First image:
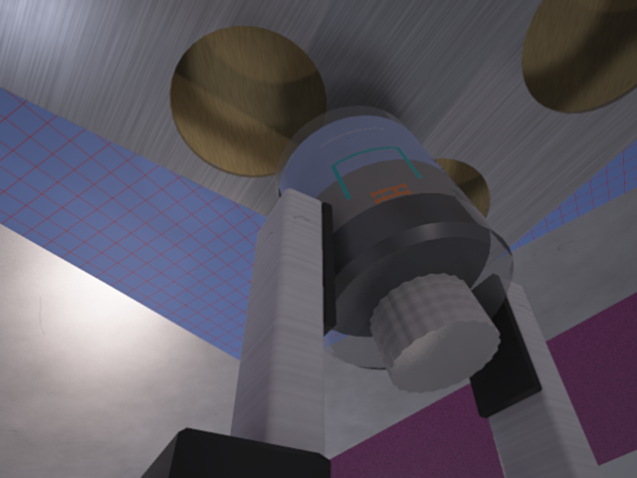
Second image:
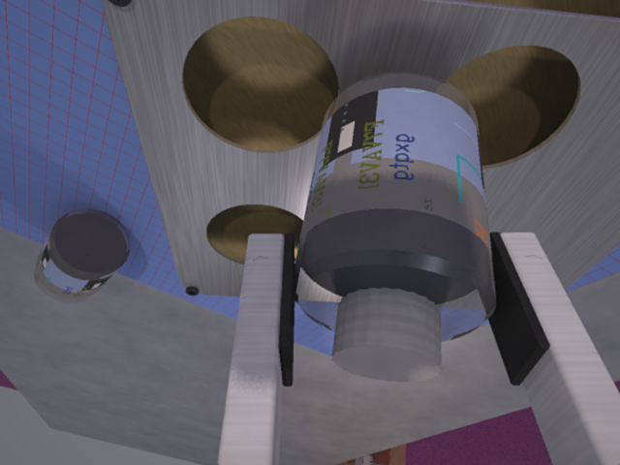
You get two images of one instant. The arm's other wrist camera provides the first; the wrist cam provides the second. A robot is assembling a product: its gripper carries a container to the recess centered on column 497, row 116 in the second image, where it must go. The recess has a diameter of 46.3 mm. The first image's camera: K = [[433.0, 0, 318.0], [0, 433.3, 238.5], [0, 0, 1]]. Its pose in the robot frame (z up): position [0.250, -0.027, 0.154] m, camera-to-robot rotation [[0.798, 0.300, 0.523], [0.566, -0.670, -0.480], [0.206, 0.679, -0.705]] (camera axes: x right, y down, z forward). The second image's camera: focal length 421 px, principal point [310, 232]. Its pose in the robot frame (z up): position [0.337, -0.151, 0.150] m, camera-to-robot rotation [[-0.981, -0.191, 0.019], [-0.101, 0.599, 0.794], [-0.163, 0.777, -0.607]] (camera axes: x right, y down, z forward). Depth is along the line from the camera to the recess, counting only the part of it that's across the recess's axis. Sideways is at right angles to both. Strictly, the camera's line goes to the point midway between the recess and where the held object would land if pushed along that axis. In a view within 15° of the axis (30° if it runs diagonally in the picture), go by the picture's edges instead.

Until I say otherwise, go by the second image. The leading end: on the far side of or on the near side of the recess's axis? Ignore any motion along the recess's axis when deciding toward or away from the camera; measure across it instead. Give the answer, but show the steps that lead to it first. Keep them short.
The second image: leading end at [397, 133], recess at [497, 116]
The first image: leading end at [345, 172], recess at [250, 110]
Let g be the gap along the axis, d the offset away from the second image's camera, and s the offset to the right in the second image
s ≈ -28.6 mm
In the second image it looks -7.6 mm out along the axis: 0.68 g + 0.72 d + 0.1 s = -7.6
In the first image it looks 13.7 mm out along the axis: 0.38 g - 0.91 d + 0.15 s = 13.7
Solving: g = 9.7 mm, d = -15.7 mm
Answer: near side
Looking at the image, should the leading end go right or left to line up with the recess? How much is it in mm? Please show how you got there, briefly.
Leading end at [397, 133], recess at [497, 116]
Gap along the axis ≈ 9.8 mm
Pushed straight in, it lands at [393, 112]
Its miss has a component of 98.9 px left
Scale that way ≈ 3.46 px/mm
Offset = 98.9 / 3.46 = 28.6 mm
Answer: right, 28.6 mm
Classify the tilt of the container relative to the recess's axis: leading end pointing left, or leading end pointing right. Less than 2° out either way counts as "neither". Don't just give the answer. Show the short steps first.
Leading end at [397, 133]
50 mm back along its center line: [389, 283]
If it were straight, that would be at [423, 279]
The difference has a component of 33.4 px left
At about 4.41 px/mm, that's 33.4 / 4.41 = 7.6 mm
Its back end leans asin(7.6 / 50) = 9° that way, so its leading end points right
Answer: right
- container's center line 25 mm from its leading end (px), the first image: [371, 220]
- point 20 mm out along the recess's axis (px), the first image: [246, 140]
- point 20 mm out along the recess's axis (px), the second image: [515, 160]
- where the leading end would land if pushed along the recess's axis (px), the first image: [341, 157]
